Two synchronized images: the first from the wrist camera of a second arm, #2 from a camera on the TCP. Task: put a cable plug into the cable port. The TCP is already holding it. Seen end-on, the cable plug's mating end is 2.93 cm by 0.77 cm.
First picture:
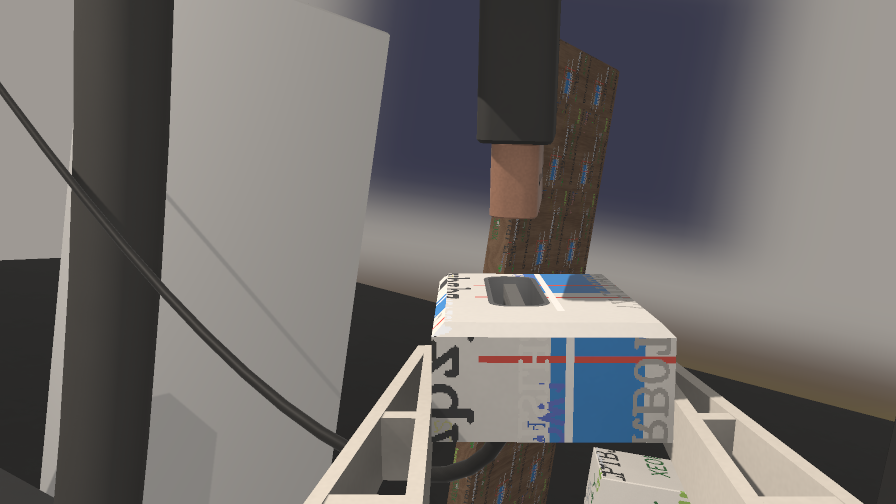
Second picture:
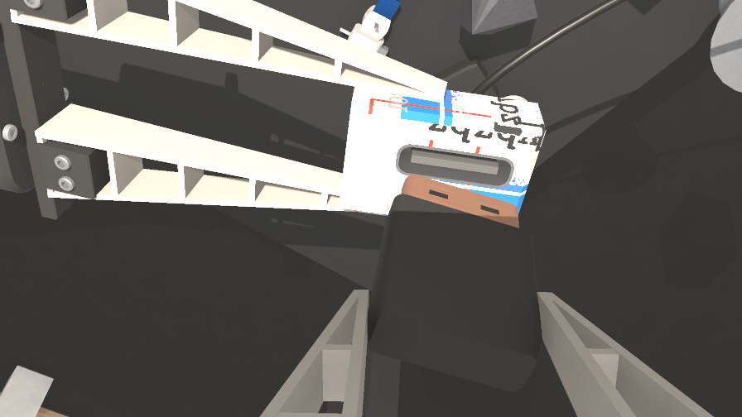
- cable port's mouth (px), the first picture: (513, 289)
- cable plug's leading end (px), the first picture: (517, 207)
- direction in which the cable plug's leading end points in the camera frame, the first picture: [-0.02, 0.98, 0.19]
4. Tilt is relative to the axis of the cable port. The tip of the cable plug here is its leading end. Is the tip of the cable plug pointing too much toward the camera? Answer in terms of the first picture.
No
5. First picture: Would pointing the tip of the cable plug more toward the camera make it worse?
No
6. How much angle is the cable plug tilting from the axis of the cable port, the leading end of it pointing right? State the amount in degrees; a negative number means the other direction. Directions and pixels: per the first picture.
-1
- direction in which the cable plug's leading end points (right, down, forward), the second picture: [0.13, -0.59, 0.80]
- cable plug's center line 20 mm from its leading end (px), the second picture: (456, 252)
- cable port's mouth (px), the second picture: (454, 166)
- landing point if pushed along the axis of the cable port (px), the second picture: (457, 168)
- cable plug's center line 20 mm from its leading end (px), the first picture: (521, 91)
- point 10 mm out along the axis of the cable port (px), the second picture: (456, 187)
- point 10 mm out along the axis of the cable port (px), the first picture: (514, 233)
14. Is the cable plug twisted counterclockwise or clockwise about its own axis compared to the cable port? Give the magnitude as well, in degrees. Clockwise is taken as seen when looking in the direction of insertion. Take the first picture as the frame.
8 degrees clockwise
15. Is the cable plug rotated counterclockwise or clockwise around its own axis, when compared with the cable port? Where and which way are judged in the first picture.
clockwise
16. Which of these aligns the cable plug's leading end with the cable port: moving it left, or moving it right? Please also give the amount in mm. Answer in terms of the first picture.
0.5 mm left
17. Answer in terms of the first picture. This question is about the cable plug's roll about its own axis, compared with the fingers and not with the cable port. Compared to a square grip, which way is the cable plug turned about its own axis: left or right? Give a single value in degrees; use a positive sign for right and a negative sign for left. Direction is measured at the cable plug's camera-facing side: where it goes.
-15
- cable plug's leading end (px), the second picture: (459, 200)
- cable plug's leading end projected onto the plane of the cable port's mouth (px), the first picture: (516, 289)
